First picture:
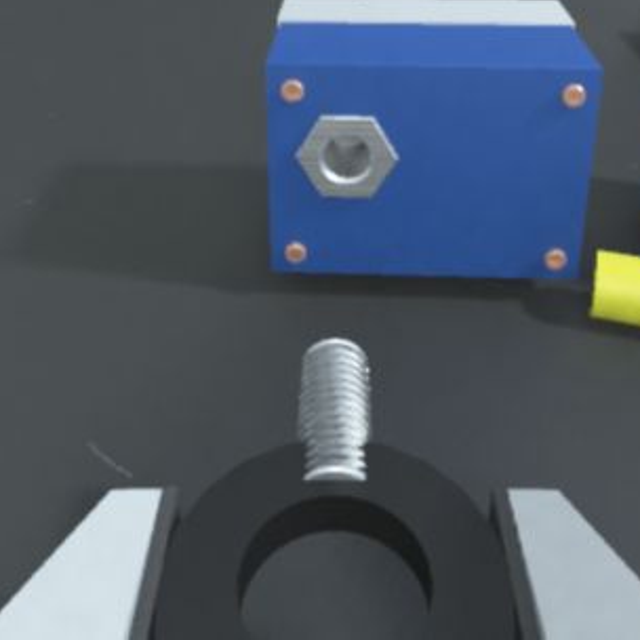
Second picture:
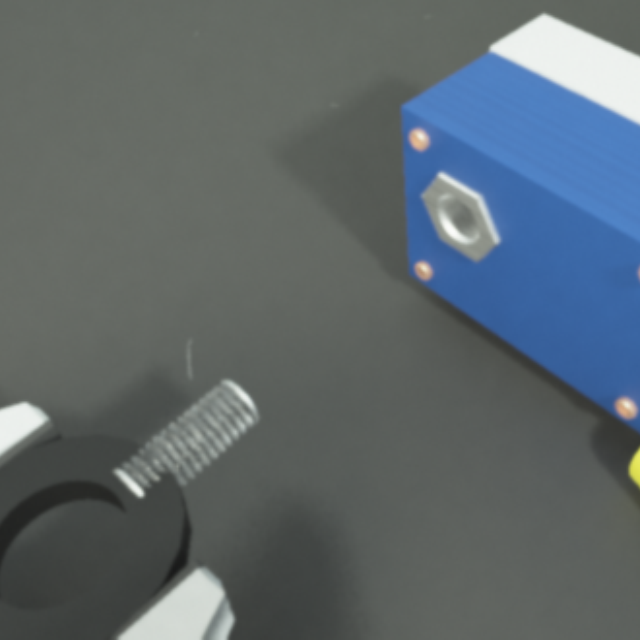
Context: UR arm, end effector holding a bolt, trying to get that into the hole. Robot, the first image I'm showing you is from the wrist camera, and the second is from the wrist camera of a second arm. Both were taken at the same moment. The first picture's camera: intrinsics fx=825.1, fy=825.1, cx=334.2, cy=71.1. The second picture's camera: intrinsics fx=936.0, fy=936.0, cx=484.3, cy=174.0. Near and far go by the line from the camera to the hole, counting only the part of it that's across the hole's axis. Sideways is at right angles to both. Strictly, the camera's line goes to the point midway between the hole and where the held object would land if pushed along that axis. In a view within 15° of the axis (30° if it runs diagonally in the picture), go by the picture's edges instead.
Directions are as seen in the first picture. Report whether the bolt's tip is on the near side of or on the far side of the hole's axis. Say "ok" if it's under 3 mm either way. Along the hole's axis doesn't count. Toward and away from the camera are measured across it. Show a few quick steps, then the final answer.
The first picture: tip at [334, 363], hole at [346, 158]
The second picture: tip at [241, 400], hole at [457, 219]
Let g be the gap along the axis, d the offset away from the first picture's camera, and s the offset to the right in the first picture
s ≈ 0.3 mm
In the first picture it looks 30.3 mm out along the axis: 0.46 g + 0.89 d = 30.3
In the second picture it looks 50.3 mm out along the axis: 0.84 g + 0.45 d - 0.29 s = 50.3
Solving: g = 57.7 mm, d = 4.2 mm
Answer: far side
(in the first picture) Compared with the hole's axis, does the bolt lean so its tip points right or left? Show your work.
Tip at [334, 363]
30 mm back along its center line: [334, 548]
If it were straight, that would be at [323, 544]
The difference has a component of 12.0 px right
At about 8.72 px/mm, that's 12.0 / 8.72 = 1.4 mm
Its rear end leans asin(1.4 / 30) = 3° that way, so its tip points left
Answer: left
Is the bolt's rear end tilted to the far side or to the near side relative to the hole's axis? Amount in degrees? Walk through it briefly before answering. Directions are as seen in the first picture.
If it were straight, the bolt would be seen about 41° from end-on
It's seen about 42° from end-on
Its rear end leans 42 - 41 = 1° to the far side, so its tip points to the near side
Answer: 1° to the far side
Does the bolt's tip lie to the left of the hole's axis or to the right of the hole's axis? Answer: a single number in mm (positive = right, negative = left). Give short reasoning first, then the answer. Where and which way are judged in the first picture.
Tip at [334, 363], hole at [346, 158]
Gap along the axis ≈ 57.4 mm
Pushed straight in, it lands at [346, 177]
Its miss has a component of 1.4 px right
Scale that way ≈ 4.71 px/mm
Offset = 1.4 / 4.71 = 0.3 mm
Answer: 0.3
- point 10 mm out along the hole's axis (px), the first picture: [345, 181]
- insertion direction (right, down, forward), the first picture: [0.04, -0.36, 0.93]
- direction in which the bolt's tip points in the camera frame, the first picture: [0.00, -0.38, 0.92]
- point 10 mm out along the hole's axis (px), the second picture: [424, 244]
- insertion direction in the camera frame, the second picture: [0.66, -0.48, 0.58]
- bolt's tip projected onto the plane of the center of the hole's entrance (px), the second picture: [458, 235]
